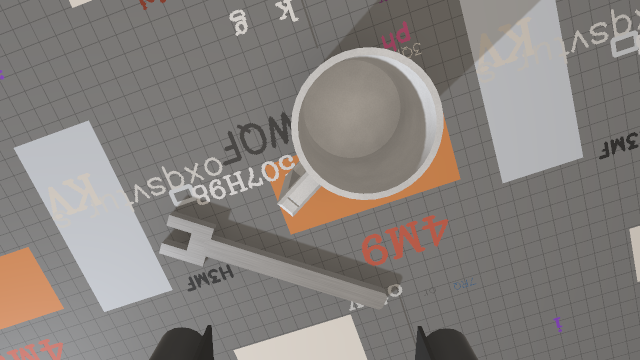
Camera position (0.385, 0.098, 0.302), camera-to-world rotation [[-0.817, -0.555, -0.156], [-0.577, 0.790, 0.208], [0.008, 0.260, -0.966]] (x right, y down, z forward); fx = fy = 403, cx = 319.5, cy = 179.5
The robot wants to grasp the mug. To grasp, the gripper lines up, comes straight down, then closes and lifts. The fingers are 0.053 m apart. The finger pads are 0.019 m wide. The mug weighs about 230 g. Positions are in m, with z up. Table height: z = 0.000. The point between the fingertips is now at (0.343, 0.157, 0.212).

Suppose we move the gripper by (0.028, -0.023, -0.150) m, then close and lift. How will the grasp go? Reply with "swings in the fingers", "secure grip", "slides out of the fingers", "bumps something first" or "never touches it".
secure grip
